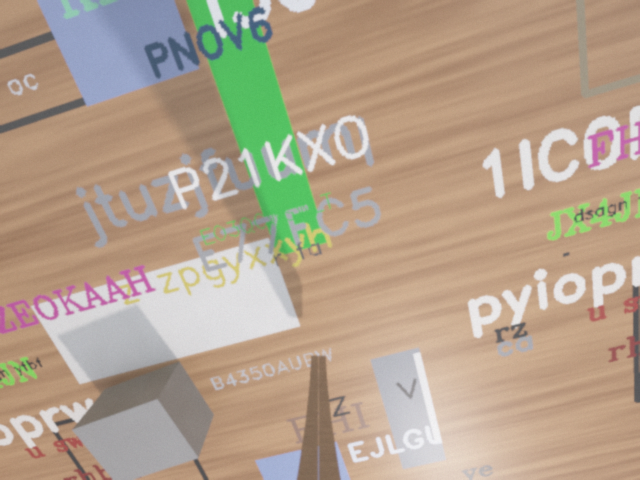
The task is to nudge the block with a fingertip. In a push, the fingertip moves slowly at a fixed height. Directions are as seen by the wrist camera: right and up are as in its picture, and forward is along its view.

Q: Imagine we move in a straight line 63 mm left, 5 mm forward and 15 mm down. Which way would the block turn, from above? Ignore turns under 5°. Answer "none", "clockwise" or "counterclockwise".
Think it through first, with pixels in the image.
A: The push goes from (318, 370) to (164, 402).
In the image, it goes mostly left.
The center of mass is at (149, 421). Projected to the push's height, it's at (143, 431).
The push's line passes above the center of mass.
Pushing left, above the center of mass, turns it counterclockwise.
Answer: counterclockwise

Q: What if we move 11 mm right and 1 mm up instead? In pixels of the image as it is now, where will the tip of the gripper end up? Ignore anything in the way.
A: (346, 367)
